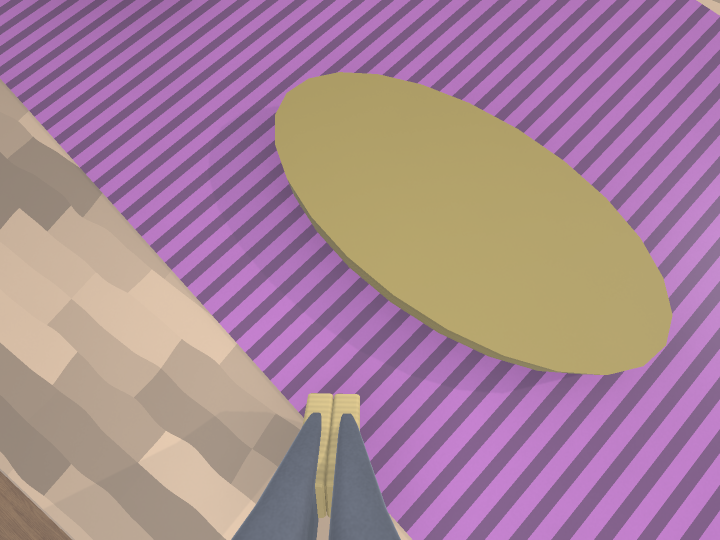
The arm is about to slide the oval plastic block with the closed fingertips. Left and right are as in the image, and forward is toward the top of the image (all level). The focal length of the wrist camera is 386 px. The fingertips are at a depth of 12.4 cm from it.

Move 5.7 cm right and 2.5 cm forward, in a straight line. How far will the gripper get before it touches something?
About 4.1 cm

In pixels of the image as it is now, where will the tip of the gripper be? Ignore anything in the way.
[506, 331]
